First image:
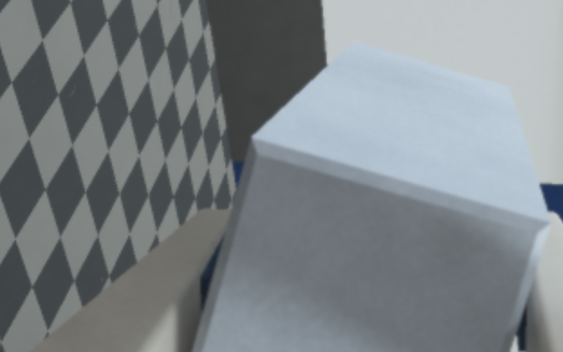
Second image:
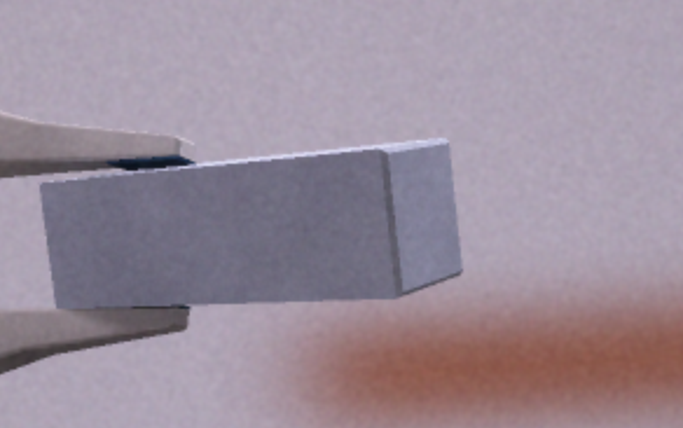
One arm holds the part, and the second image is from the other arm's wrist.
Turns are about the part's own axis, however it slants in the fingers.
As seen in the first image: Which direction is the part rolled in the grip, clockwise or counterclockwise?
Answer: Clockwise
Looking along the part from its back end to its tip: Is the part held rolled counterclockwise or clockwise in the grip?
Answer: Clockwise
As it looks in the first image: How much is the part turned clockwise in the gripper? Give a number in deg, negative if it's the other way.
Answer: +16
